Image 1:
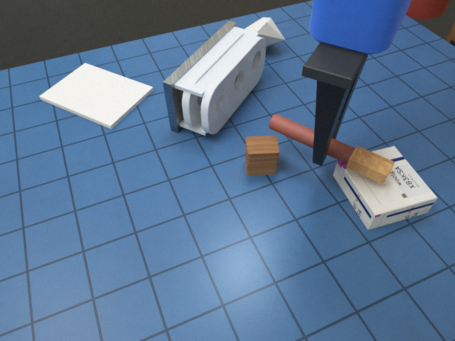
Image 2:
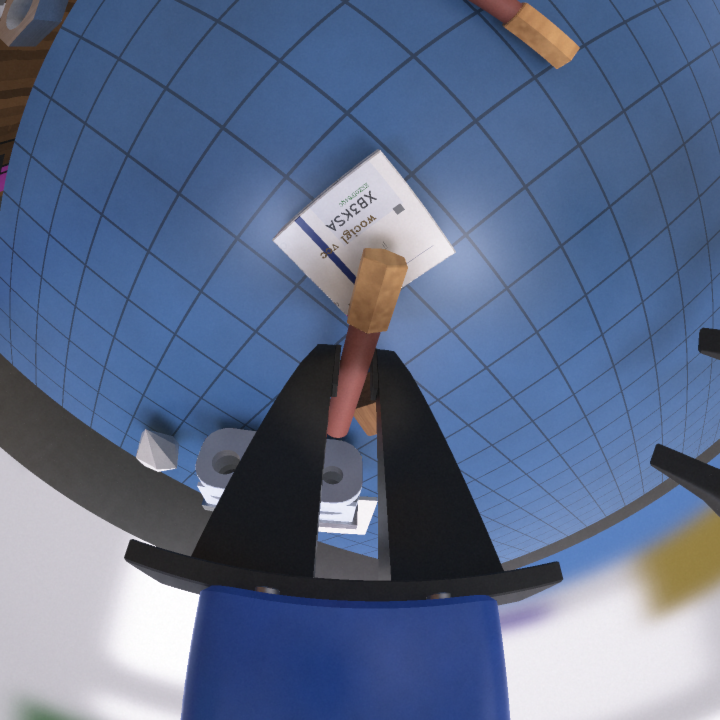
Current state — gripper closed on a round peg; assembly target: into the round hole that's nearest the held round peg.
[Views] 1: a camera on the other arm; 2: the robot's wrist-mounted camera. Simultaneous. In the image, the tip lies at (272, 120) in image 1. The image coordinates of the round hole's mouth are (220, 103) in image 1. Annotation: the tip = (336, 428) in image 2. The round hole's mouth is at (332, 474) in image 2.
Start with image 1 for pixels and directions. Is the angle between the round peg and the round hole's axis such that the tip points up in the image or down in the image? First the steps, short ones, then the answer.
Tip at (272, 120)
50 mm back along its center line: (333, 148)
If it were straight, that would be at (336, 143)
The difference has a component of 5.9 px down in the image
At about 1.43 px/mm, that's 5.9 / 1.43 = 4.1 mm
Its back end leans asin(4.1 / 50) = 5° that way, so its tip points up in the image
=> Up
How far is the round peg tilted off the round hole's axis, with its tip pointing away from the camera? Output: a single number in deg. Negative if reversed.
5
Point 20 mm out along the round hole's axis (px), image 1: (242, 111)
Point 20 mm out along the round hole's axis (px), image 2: (334, 456)
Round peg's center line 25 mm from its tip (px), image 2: (345, 394)
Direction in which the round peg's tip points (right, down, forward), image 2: [-0.23, 0.76, 0.61]
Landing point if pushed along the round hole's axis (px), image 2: (331, 475)
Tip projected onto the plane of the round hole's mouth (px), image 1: (220, 102)
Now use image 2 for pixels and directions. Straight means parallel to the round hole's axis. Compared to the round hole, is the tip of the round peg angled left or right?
Left.
